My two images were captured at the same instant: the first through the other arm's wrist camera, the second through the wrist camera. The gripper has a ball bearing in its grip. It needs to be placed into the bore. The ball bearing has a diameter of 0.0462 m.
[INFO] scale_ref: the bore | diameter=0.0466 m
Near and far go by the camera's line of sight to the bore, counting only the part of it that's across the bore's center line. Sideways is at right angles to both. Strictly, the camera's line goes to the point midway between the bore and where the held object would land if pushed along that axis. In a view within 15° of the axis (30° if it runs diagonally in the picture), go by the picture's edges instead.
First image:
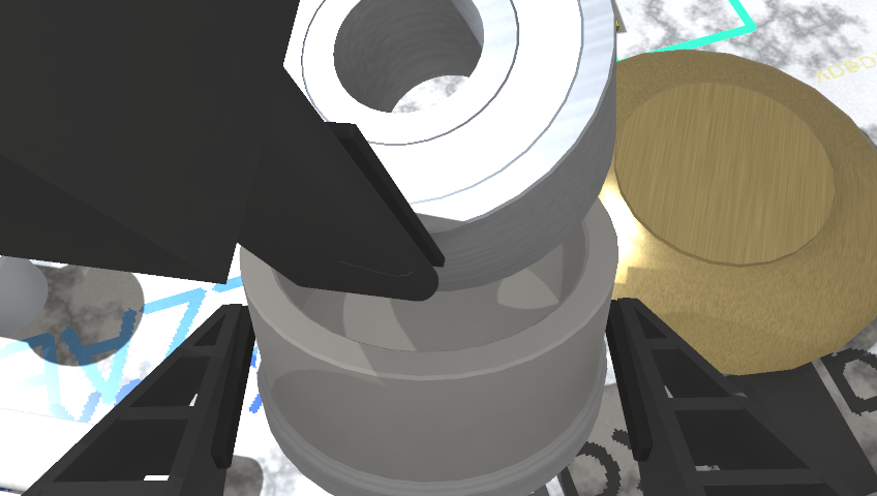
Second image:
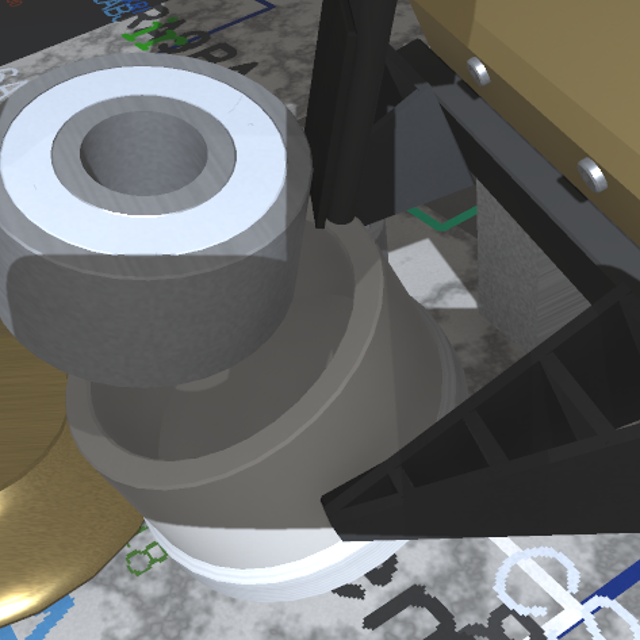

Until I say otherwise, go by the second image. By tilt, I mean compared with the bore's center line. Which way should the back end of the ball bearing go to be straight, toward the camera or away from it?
Away from the camera, by 20°.

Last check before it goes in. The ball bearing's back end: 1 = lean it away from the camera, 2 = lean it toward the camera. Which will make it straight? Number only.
1

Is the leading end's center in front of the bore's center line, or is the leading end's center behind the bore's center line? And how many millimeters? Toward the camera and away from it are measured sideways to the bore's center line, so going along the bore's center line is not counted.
3.2 mm behind

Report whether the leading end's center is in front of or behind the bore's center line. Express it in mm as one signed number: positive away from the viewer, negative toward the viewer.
3.2

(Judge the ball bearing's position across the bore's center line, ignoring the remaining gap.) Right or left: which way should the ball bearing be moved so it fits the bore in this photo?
right

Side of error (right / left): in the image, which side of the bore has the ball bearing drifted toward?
Left

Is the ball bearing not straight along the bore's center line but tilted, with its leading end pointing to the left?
yes

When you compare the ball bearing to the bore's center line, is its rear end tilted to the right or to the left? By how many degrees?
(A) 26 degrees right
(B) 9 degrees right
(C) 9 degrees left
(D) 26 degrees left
A
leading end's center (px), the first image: [445, 131]
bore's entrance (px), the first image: [429, 231]
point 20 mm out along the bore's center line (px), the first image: [426, 116]
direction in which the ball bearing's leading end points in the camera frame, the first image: [0.21, 0.31, 0.93]
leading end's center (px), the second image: [142, 260]
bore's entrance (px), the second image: [214, 325]
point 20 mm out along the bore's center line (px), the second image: [147, 242]
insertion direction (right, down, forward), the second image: [0.51, 0.69, 0.52]
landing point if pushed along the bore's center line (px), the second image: [195, 324]
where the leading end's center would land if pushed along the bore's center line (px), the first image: [446, 219]

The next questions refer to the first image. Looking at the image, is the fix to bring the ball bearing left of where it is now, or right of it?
The fix is to bring it left.

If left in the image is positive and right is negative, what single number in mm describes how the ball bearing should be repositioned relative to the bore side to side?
+2.6 mm
